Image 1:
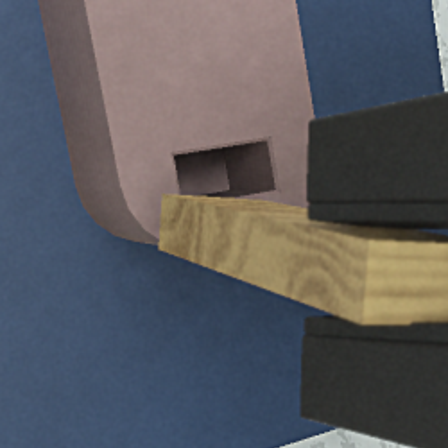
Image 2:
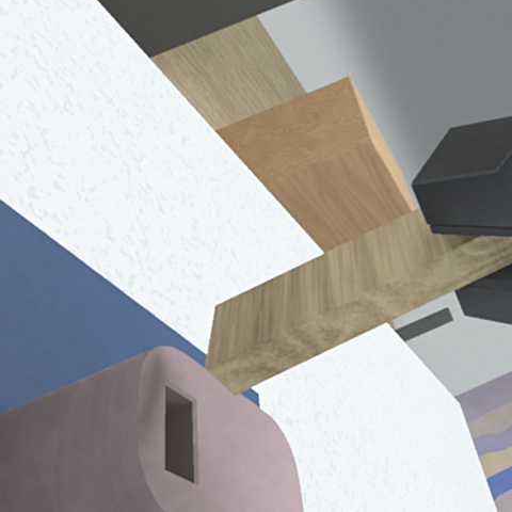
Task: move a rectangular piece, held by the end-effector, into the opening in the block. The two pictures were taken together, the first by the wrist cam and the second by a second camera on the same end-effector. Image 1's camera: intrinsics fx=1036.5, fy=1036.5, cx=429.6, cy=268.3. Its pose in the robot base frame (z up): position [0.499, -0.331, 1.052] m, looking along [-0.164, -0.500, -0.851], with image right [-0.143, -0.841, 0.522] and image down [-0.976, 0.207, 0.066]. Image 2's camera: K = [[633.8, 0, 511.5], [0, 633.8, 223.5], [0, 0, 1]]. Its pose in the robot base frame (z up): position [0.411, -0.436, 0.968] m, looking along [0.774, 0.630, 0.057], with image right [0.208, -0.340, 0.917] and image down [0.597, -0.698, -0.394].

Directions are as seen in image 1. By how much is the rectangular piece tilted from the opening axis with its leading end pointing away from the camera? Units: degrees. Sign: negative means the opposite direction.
-0.9
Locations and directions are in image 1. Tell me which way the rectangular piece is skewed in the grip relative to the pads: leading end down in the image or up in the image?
up
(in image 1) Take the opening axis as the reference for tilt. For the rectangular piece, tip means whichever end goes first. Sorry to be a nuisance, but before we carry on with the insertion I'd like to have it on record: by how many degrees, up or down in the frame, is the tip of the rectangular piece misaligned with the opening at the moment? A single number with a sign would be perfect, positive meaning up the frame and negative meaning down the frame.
+3.8°
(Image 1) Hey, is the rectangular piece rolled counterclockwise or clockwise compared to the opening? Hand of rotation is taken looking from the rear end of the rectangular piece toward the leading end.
clockwise
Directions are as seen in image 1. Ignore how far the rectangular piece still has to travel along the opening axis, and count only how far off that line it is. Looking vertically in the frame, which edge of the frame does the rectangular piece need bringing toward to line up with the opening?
The top edge
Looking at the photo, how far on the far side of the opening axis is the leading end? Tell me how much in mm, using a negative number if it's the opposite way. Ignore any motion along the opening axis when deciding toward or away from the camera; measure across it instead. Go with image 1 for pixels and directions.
-5.7
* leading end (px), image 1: [212, 224]
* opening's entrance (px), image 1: [227, 173]
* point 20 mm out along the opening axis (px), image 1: [286, 171]
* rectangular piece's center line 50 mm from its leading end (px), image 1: [420, 279]
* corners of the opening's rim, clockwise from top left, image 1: [174, 154], [268, 140], [277, 190], [184, 207]
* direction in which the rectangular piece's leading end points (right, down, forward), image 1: [-0.53, -0.13, 0.84]
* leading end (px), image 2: [224, 349]
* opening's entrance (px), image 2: [181, 431]
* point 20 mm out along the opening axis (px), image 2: [307, 377]
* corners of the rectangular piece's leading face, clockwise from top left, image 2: [214, 305], [241, 332], [234, 395], [204, 368]
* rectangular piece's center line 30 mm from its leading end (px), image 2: [405, 262]
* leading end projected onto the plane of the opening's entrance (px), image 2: [158, 377]
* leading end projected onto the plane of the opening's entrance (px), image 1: [186, 221]
